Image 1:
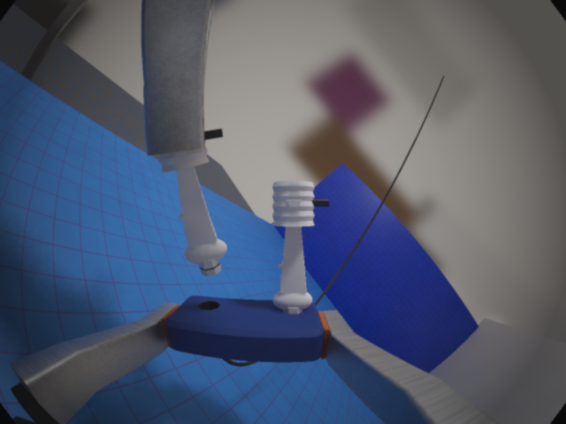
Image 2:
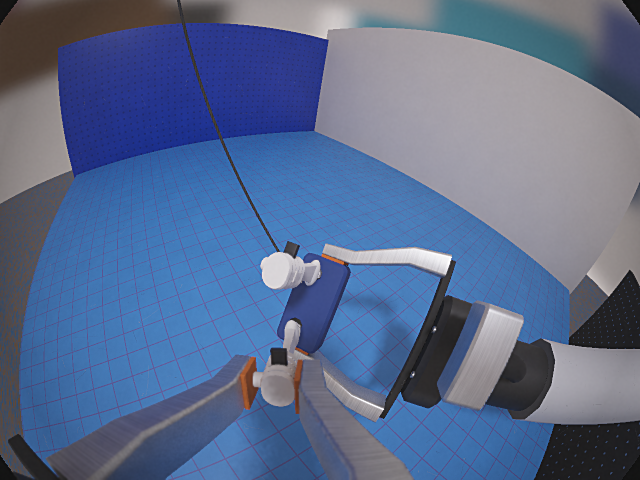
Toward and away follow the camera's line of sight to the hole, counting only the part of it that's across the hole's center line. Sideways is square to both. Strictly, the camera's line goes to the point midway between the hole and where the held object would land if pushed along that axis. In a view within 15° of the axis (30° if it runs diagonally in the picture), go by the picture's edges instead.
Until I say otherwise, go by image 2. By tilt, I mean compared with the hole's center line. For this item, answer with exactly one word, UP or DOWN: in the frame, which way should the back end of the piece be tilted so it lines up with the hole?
UP
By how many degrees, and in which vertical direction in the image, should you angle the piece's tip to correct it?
19° down
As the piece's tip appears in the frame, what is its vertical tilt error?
Tip tilted up
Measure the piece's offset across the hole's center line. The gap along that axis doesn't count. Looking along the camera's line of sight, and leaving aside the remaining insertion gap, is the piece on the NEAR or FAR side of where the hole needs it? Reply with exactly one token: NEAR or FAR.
NEAR
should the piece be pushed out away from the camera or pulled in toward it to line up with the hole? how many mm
pushed out away from the camera, 8 mm
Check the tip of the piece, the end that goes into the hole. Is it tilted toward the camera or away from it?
Away from it
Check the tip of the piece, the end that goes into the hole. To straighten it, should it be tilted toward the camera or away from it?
Toward the camera
